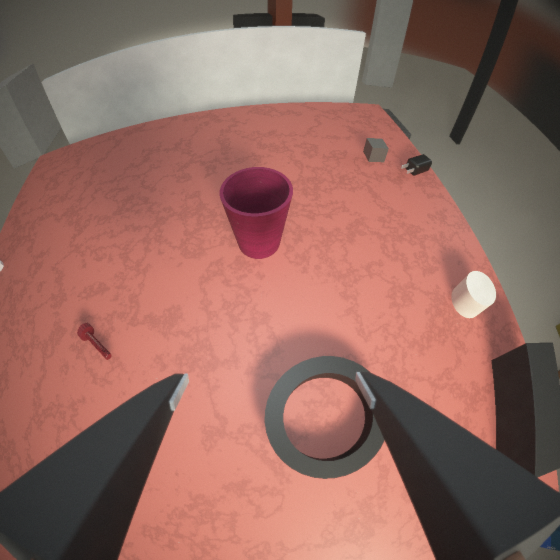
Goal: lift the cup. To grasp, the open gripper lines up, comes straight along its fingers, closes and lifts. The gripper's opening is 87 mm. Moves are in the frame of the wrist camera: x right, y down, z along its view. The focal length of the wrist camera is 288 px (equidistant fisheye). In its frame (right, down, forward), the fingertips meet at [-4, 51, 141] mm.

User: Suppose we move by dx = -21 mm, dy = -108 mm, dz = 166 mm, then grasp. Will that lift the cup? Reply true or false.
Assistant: true

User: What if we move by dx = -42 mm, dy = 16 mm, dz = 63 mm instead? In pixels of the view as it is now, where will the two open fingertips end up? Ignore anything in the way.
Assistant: [162, 367] and [275, 370]

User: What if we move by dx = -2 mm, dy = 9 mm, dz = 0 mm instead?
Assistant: [185, 393] and [350, 392]

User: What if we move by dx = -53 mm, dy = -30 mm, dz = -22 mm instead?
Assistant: [76, 321] and [247, 328]

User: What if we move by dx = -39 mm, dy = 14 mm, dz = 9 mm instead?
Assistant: [134, 388] and [280, 395]
